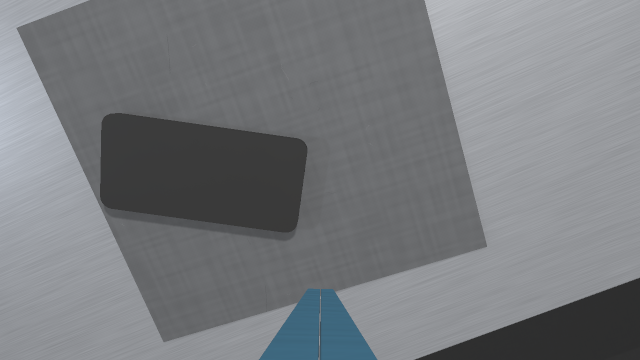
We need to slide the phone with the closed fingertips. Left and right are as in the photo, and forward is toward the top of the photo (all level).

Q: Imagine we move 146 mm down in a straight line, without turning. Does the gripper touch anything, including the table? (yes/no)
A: no
